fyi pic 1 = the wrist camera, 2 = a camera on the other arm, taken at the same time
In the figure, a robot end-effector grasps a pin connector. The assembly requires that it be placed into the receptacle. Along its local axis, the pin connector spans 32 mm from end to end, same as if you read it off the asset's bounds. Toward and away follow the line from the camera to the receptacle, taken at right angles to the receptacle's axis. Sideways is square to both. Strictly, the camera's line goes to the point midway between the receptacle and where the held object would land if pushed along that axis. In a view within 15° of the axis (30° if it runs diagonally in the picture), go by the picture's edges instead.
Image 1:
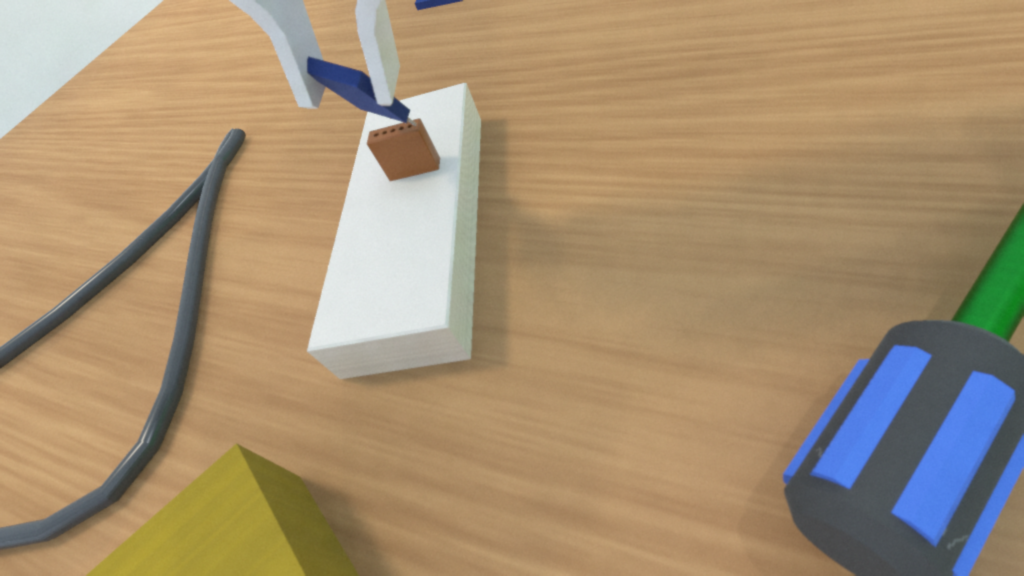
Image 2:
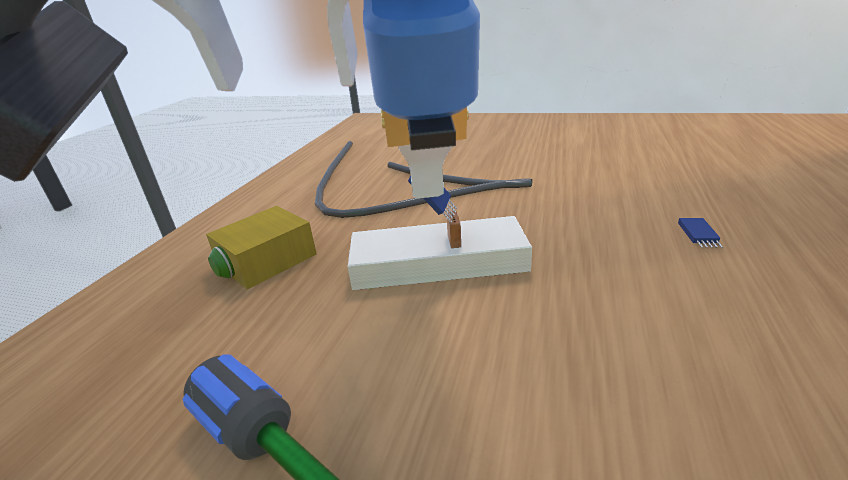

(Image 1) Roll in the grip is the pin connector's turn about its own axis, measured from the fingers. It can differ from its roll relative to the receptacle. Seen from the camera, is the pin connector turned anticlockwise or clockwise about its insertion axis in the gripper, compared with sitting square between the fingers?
Clockwise
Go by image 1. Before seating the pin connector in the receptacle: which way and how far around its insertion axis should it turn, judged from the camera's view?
counterclockwise 29°
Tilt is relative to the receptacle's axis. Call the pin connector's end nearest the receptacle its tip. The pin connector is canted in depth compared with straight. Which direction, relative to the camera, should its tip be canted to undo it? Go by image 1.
Toward the camera
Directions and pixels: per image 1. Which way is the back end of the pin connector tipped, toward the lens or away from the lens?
Toward the lens
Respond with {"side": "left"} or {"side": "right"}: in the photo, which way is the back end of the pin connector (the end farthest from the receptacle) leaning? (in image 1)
{"side": "left"}
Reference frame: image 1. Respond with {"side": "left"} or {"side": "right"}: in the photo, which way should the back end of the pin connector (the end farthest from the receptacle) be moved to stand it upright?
{"side": "right"}
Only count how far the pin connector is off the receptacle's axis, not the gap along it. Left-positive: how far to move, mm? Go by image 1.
3 mm
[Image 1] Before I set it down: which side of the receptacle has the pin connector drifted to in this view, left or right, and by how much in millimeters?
Right, 3 millimeters
